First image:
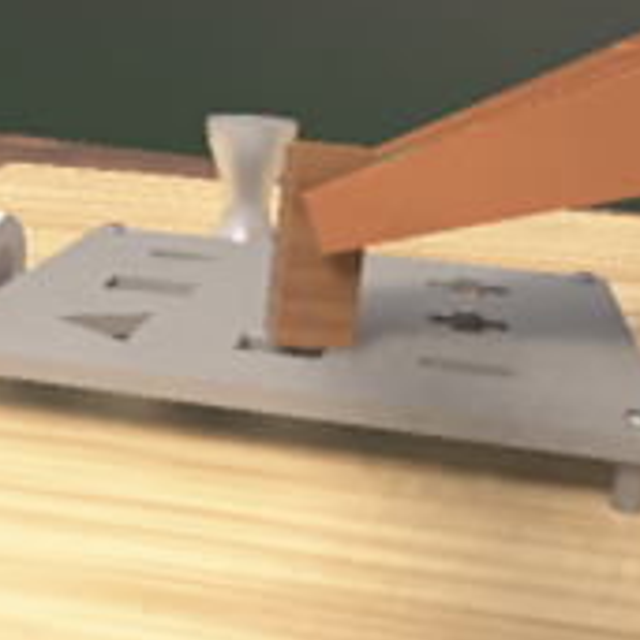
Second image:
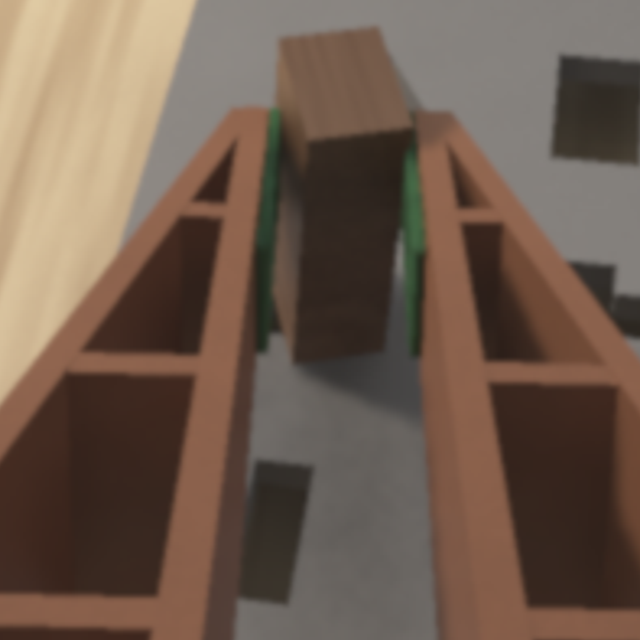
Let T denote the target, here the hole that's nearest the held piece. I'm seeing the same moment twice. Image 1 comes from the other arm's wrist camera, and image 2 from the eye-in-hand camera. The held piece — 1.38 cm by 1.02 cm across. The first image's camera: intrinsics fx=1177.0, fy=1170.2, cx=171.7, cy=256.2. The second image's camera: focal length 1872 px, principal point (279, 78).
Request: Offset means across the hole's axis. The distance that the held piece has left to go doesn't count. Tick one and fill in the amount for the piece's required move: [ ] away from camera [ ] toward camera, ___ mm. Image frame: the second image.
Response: Away from camera, 4.2 mm
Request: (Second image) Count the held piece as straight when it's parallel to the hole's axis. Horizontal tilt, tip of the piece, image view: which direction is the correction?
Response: Right
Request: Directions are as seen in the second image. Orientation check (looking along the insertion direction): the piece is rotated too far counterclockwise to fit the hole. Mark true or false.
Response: True
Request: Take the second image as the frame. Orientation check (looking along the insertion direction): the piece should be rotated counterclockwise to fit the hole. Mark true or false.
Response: False
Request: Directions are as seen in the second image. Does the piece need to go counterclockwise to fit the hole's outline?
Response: No
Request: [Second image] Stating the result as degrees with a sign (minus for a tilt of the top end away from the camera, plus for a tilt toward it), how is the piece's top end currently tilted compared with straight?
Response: +3°
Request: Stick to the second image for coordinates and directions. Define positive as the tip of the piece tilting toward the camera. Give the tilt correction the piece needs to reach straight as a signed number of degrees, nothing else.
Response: 3
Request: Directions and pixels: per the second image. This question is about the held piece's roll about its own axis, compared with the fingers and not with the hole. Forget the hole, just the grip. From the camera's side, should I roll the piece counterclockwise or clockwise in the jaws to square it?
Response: clockwise
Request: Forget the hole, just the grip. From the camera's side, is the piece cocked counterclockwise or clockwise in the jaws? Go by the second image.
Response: counterclockwise
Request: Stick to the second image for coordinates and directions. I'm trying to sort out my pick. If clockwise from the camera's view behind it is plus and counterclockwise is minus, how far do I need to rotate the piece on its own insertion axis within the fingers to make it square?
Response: 13°
